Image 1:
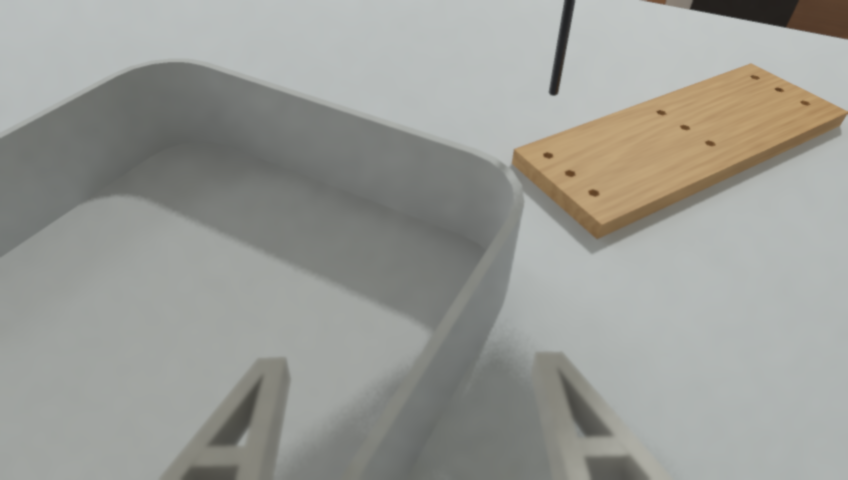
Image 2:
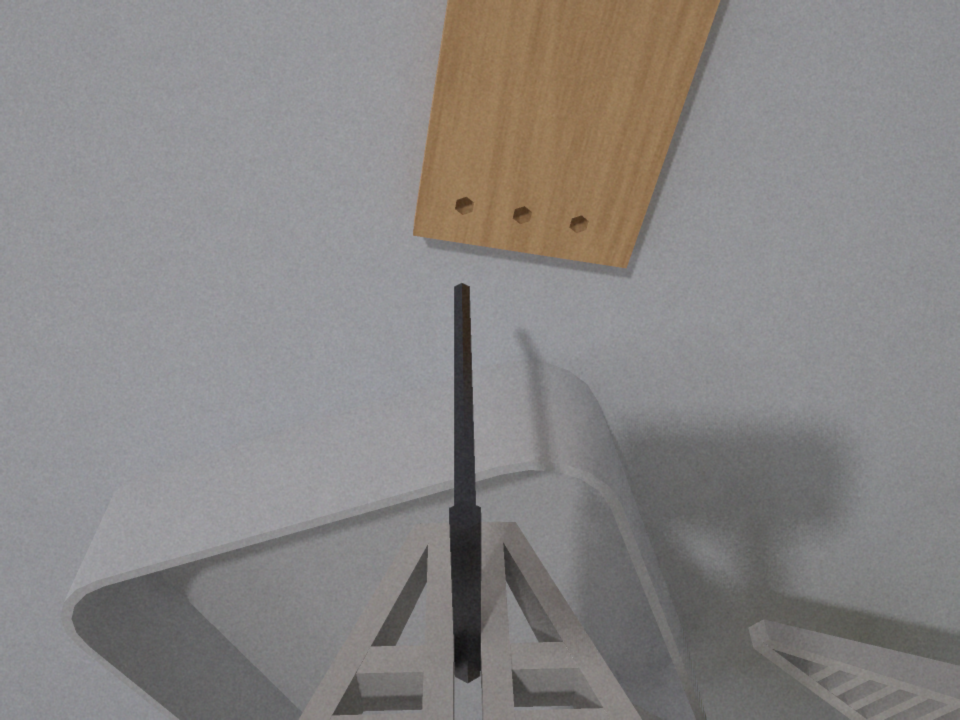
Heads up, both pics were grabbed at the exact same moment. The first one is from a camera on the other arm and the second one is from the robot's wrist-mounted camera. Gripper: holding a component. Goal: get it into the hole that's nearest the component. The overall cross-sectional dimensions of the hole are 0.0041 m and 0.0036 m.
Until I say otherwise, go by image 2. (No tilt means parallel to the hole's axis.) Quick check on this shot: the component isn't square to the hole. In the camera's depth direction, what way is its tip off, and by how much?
Toward the camera, 2°
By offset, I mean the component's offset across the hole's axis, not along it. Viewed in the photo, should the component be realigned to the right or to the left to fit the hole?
Right
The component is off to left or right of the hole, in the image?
Left
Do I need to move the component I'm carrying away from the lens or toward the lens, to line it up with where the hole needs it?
I need to move it toward the lens.
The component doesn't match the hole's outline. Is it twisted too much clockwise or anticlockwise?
anticlockwise
